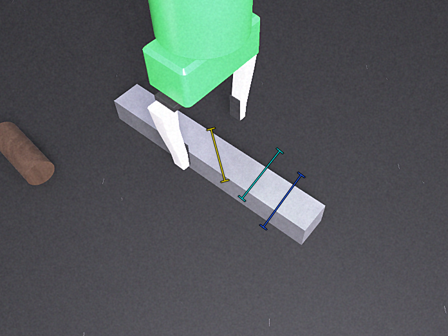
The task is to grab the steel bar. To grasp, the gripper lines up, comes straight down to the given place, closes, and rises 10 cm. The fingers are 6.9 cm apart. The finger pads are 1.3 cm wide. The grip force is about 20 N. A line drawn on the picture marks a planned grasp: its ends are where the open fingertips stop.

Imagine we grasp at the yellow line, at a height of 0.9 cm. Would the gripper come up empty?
Yes.
